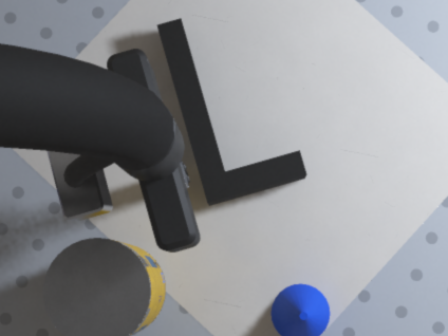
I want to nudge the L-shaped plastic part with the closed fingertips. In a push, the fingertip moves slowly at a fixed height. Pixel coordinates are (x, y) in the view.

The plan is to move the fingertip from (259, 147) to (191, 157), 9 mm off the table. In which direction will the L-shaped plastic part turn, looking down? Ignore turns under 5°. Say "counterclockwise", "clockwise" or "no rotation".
clockwise
